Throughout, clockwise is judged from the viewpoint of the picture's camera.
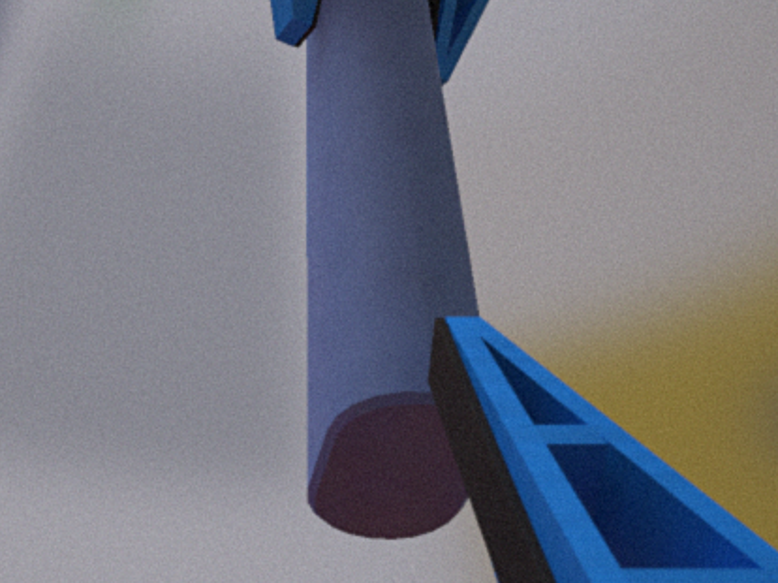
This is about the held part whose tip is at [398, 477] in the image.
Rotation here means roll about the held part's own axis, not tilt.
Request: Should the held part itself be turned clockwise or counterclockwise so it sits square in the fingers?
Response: Clockwise
